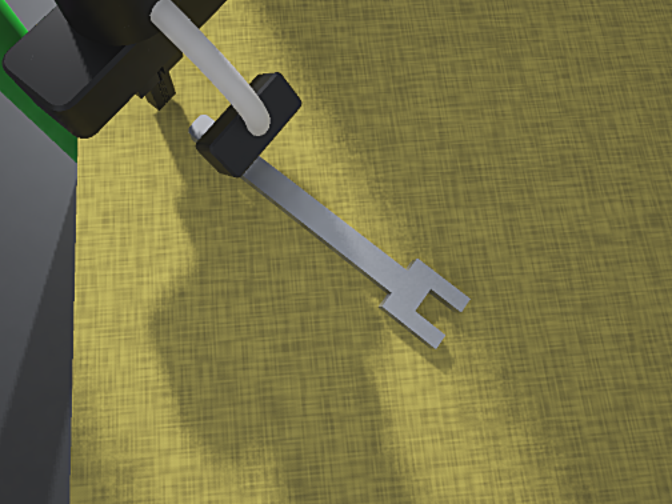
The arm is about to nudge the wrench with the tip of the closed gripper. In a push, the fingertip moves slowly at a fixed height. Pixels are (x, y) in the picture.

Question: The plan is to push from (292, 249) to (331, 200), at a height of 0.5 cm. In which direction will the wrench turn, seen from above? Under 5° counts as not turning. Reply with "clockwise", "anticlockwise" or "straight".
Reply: clockwise
